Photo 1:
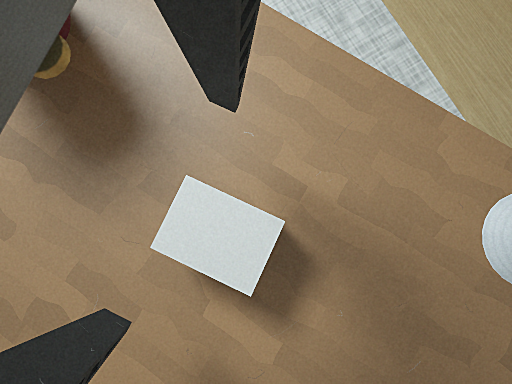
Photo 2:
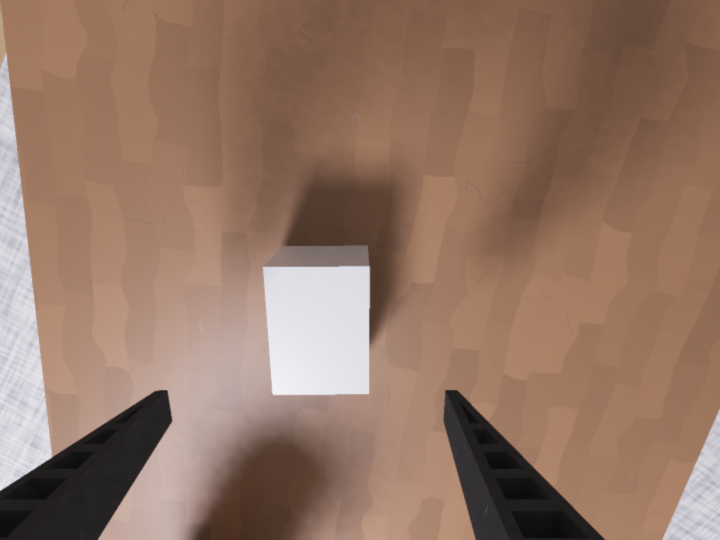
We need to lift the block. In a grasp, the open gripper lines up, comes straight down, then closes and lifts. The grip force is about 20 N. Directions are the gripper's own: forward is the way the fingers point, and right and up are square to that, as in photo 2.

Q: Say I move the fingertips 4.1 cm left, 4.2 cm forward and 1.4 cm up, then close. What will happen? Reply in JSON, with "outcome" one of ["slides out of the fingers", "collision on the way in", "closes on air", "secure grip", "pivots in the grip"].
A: {"outcome": "collision on the way in"}

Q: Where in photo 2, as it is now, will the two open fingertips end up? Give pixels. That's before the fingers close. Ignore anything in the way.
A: (122, 327) and (342, 327)

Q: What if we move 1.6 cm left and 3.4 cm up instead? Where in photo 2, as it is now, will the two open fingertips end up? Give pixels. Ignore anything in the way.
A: (113, 324) and (405, 324)

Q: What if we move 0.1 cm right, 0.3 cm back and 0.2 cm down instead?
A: (170, 415) and (449, 415)

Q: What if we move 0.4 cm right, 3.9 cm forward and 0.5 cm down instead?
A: (218, 365) and (436, 365)

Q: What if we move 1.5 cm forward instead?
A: (186, 384) and (437, 384)

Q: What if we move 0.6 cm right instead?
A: (184, 405) and (459, 405)

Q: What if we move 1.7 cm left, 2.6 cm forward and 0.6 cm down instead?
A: (161, 383) and (393, 382)

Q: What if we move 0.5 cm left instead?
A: (156, 405) and (430, 405)
